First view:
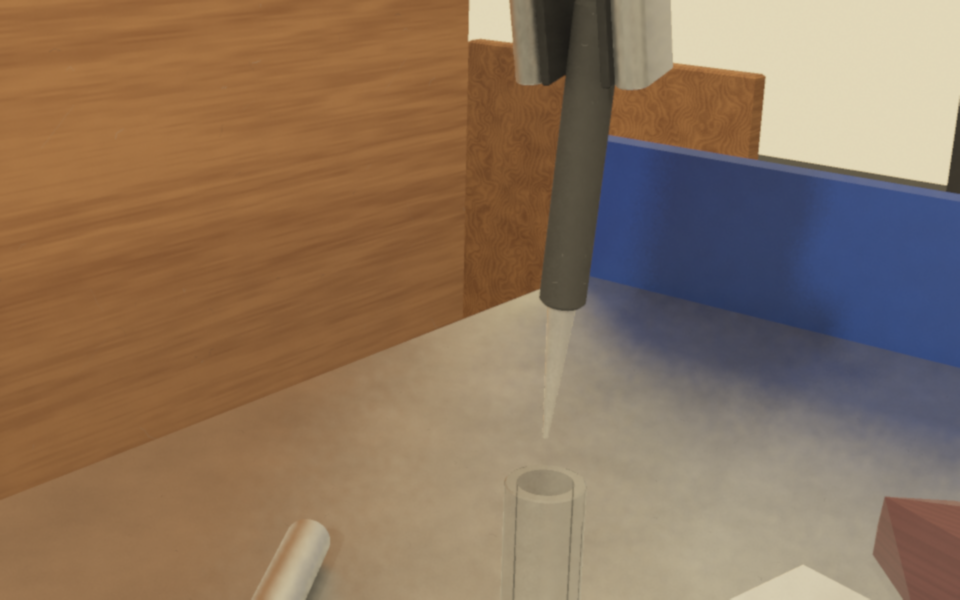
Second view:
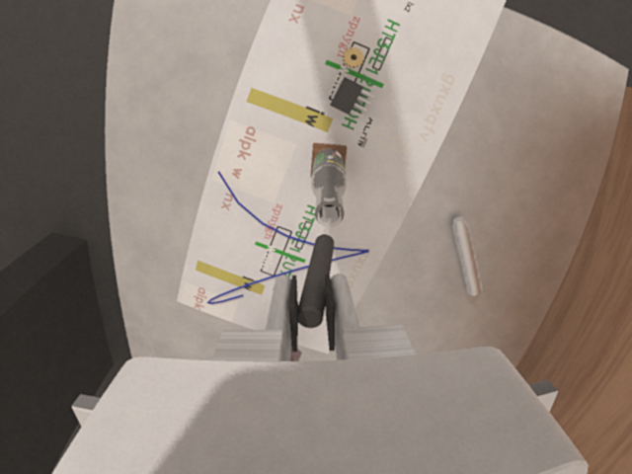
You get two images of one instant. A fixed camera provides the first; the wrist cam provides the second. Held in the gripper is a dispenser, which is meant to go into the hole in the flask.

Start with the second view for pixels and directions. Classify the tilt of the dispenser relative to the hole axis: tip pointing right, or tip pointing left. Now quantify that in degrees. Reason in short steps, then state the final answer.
Tip at [329, 219]
50 mm back along its center line: [321, 256]
If it were straight, that would be at [330, 256]
The difference has a component of 8.2 px left
At about 2.0 px/mm, that's 8.2 / 2.0 = 4.1 mm
Its tail end leans asin(4.1 / 50) = 5° that way, so its tip points right
Answer: Right, 5°
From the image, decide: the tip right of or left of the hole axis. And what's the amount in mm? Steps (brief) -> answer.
Tip at [329, 219], hole at [329, 214]
Gap along the axis ≈ 12.3 mm
Pushed straight in, it lands at [329, 212]
Its miss has a component of 0.1 px left
Scale that way ≈ 1.52 px/mm
Offset = 0.1 / 1.52 = 0.1 mm
Answer: Left, 0.1 mm
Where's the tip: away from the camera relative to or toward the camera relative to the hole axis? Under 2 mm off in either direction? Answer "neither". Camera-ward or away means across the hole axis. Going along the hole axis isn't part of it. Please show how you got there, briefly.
The second view: tip at [329, 219], hole at [329, 214]
The first view: tip at [545, 437], hole at [545, 482]
Let g be the gap along the axis, d the offset away from the second view's camera, and s the offset to the right in the second view
s ≈ 0.0 mm
In the second view it looks 3.2 mm out along the axis: 0.36 g + 0.93 d = 3.2
In the first view it looks 10.4 mm out along the axis: 0.89 g + 0.41 d + 0.18 s = 10.4
Solving: g = 12.3 mm, d = -1.3 mm
Answer: neither
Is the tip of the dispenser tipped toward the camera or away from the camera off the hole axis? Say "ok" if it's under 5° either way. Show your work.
Tip at [329, 219]
50 mm back along its center line: [321, 256]
If it were straight, that would be at [330, 256]
The difference has a component of 0.3 px toward the camera
At about 1.76 px/mm, that's 0.3 / 1.76 = 0.2 mm
Its tail end leans asin(0.2 / 50) = 0° that way
Answer: ok
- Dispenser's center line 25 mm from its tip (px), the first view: [557, 338]
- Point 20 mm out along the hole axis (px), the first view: [548, 404]
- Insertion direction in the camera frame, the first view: [-0.02, 0.95, 0.31]
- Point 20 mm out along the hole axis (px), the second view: [329, 226]
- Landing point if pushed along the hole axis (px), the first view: [543, 484]
